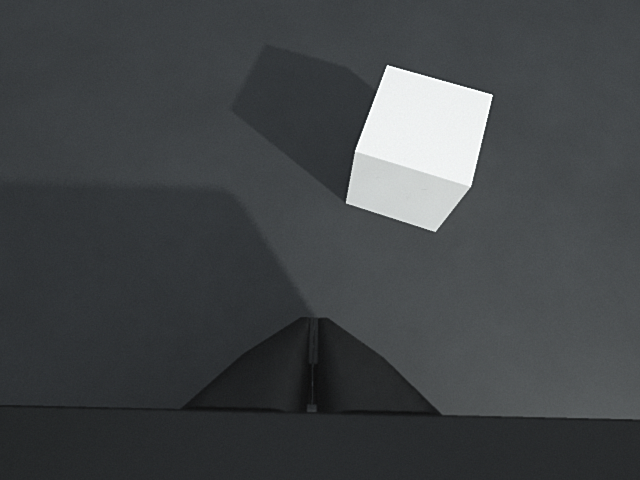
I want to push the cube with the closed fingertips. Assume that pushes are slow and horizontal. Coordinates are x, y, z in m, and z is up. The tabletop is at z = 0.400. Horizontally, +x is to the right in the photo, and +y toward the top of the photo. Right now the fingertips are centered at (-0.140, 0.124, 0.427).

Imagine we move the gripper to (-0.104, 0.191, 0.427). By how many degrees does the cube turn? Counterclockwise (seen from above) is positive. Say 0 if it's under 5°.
0
